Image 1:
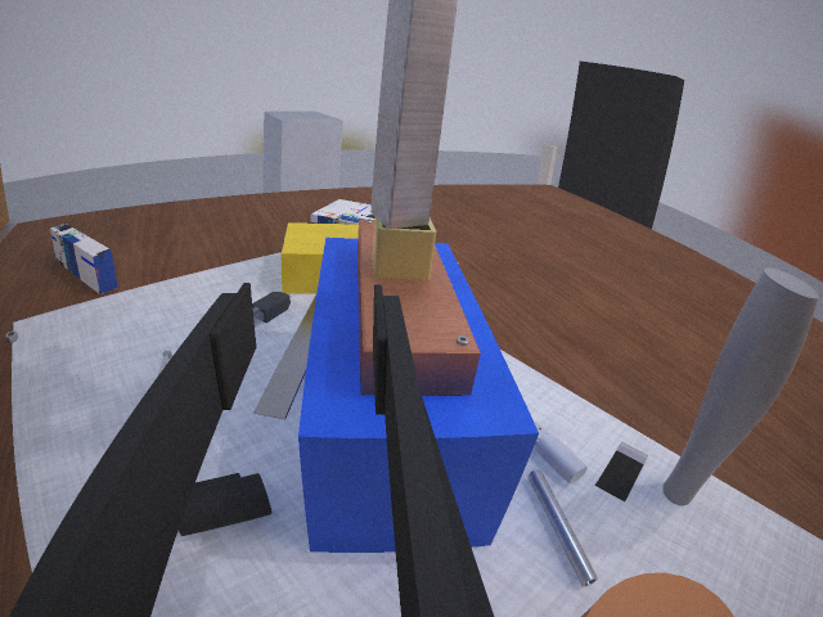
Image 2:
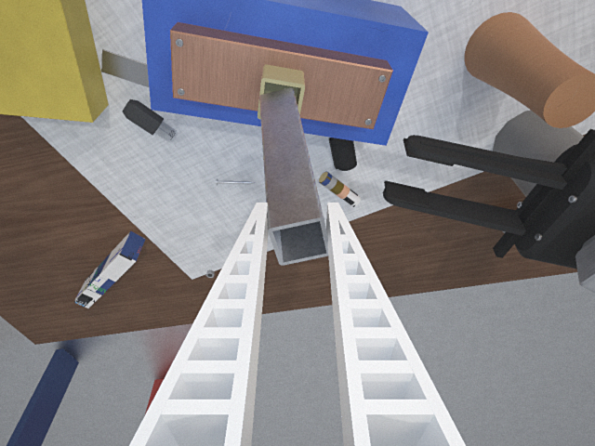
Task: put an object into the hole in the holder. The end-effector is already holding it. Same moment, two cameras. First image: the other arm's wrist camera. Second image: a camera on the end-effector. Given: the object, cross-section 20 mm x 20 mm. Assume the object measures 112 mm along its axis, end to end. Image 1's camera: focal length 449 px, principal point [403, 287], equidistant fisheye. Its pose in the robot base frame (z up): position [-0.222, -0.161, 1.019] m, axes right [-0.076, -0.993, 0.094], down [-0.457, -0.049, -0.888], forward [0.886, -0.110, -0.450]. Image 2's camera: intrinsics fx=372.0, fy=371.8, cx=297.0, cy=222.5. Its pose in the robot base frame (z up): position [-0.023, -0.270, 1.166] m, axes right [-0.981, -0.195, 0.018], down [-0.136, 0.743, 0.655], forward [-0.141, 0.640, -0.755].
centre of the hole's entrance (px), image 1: [404, 221]
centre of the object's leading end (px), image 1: [399, 217]
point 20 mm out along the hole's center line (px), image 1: [409, 177]
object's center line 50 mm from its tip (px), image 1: [411, 104]
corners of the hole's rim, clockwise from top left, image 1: [380, 212], [424, 215], [431, 230], [382, 227]
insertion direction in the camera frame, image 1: [-0.09, 0.89, 0.45]
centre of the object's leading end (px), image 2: [279, 107]
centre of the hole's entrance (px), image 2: [280, 102]
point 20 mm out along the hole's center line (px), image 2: [279, 117]
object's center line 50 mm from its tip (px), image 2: [286, 152]
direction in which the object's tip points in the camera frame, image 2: [-0.10, -0.67, 0.74]
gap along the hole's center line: 1.4 mm
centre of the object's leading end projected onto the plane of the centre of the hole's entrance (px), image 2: [279, 106]
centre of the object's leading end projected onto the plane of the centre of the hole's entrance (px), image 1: [398, 220]
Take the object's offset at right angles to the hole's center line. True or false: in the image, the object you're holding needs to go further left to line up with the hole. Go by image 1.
False
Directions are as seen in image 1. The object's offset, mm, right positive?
-2.5 mm
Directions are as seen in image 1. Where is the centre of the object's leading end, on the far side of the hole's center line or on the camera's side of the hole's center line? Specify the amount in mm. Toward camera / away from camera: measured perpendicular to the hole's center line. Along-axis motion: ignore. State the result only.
camera's side, 0.3 mm
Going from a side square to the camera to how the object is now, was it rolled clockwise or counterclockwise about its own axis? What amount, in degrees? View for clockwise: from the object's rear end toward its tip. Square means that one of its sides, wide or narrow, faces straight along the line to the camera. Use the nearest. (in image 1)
counterclockwise, 28°
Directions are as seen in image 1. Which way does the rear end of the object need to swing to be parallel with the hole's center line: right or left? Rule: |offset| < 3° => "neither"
neither
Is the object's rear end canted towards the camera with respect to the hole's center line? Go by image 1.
yes
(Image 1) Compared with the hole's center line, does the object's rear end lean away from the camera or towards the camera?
towards
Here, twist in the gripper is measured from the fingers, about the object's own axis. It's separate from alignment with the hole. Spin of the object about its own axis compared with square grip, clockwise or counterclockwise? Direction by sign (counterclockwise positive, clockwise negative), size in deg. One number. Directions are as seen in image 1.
11
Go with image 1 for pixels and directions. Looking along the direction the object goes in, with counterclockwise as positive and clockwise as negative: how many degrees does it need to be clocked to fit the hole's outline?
-21°
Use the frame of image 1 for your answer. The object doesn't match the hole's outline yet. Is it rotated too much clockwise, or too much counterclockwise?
It's rotated too much counterclockwise.
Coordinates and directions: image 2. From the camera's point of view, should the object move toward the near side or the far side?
Toward the near side.
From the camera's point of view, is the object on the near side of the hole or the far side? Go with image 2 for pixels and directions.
The far side.
